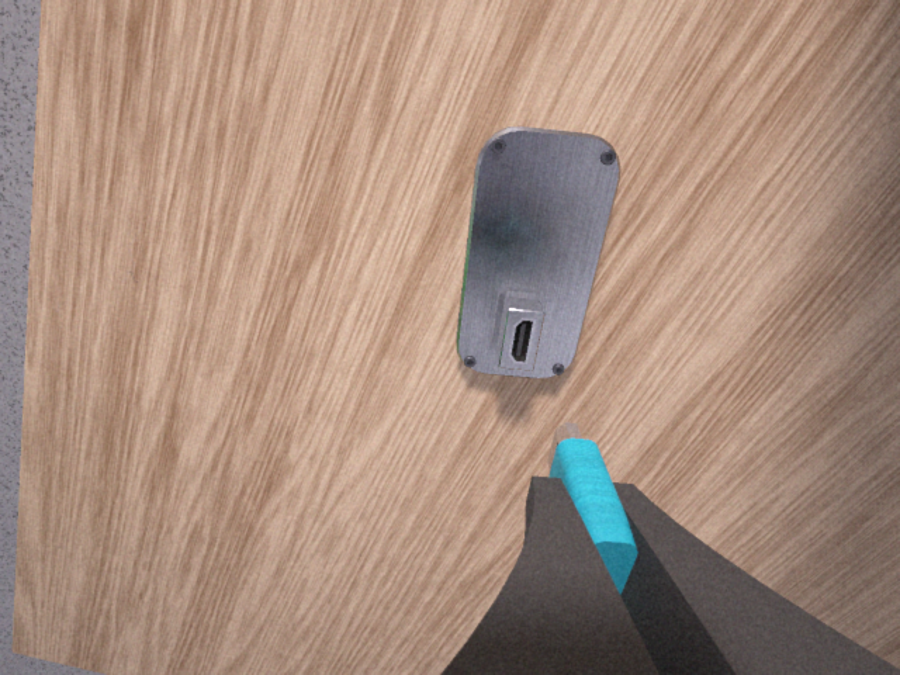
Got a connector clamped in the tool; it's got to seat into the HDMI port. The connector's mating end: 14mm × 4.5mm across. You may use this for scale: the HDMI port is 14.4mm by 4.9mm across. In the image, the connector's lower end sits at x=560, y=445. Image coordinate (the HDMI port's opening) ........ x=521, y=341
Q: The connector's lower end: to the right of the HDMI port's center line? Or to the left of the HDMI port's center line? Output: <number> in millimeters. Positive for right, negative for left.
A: 2.1

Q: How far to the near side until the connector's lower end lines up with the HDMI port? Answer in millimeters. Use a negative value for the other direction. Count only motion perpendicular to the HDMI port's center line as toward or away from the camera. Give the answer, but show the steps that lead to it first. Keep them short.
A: Tip at x=560, y=445, HDMI port at x=521, y=341
Gap along the axis ≈ 43.0 mm
Pushed straight in, it lands at x=532, y=356
Its miss has a component of 17.5 px to the far side
Scale that way ≈ 2.77 px/mm
Offset = 17.5 / 2.77 = 6.3 mm
Answer: 6.3

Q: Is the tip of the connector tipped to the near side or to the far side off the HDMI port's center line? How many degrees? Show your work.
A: If it were straight, the connector would be seen about 42° from end-on
It's seen about 42° from end-on
Its back end leans 42 - 42 = 0°
Answer: 0°

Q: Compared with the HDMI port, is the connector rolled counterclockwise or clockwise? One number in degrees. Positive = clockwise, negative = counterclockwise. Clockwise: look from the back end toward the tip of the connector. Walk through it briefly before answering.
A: Across its tip, its midline runs from x=551, y=445 to x=570, y=446
Matched to the HDMI port, that would run from x=551, y=445 to x=570, y=446
So it's rolled about 0°
Answer: 0

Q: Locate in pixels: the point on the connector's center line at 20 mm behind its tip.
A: x=581, y=514

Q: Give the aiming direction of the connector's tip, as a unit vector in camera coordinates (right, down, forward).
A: [0.01, -0.46, 0.89]

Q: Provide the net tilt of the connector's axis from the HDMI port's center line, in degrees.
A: 1°

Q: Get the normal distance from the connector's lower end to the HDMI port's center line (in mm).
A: 6.7 mm
